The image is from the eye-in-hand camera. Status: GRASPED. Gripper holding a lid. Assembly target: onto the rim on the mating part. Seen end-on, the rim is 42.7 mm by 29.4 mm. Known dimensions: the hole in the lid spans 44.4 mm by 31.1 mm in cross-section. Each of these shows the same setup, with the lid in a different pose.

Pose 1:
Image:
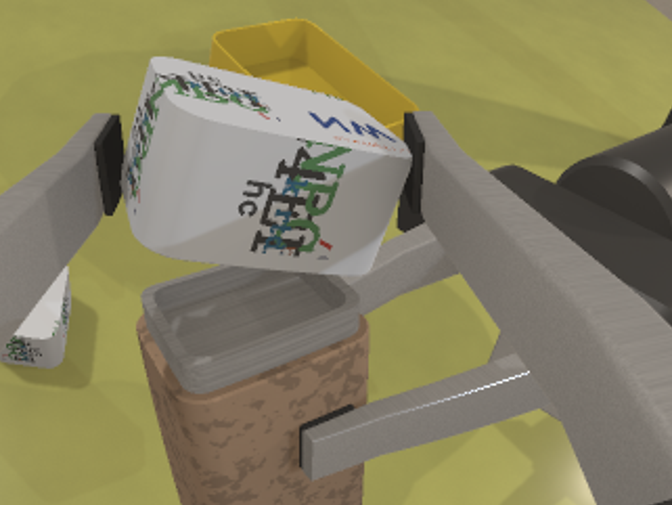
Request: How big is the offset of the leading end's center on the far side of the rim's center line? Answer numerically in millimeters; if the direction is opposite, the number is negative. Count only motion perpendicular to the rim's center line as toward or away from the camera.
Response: 0
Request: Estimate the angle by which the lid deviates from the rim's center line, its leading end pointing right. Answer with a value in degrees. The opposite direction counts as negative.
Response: -19
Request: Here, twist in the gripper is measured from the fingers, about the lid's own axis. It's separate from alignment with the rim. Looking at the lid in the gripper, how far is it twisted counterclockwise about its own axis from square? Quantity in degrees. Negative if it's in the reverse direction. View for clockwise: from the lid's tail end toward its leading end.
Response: 21
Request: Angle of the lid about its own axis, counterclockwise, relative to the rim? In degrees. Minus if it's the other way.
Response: -10
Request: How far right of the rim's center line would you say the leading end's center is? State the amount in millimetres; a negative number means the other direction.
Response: 0
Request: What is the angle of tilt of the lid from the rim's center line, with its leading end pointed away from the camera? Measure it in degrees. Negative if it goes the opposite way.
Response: -5
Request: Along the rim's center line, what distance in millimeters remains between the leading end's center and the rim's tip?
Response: 20 mm

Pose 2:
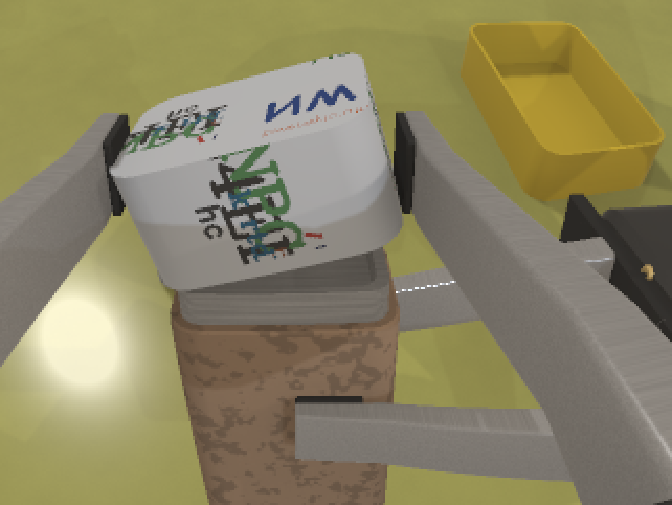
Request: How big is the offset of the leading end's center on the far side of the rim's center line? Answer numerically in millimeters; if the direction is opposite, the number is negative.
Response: 0
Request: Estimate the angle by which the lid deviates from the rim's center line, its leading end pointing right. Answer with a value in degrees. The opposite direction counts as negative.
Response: 16
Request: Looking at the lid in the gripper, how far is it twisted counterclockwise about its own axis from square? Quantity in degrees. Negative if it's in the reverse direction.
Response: -3
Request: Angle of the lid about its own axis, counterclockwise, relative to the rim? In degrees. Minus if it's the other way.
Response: -3
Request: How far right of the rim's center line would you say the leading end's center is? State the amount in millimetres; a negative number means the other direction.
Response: 0
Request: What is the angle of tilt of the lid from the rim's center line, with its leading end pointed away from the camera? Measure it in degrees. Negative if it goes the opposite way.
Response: 0
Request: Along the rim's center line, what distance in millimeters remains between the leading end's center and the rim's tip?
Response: 8 mm

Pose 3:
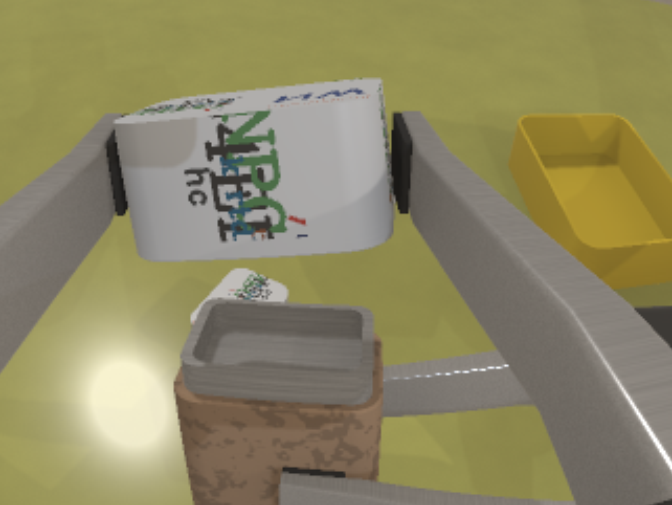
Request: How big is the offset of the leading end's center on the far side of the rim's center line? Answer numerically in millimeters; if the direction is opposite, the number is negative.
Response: -8
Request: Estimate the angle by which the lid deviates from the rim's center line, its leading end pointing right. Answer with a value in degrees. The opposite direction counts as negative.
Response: 7
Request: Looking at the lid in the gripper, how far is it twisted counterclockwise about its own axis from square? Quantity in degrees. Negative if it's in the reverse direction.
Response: -10
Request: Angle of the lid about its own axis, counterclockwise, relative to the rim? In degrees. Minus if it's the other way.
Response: -3
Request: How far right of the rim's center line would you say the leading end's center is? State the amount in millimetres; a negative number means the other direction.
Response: -1
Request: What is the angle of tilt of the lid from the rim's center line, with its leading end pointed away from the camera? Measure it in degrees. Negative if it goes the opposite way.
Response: -8
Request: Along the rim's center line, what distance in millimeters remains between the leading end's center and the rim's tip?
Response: 32 mm
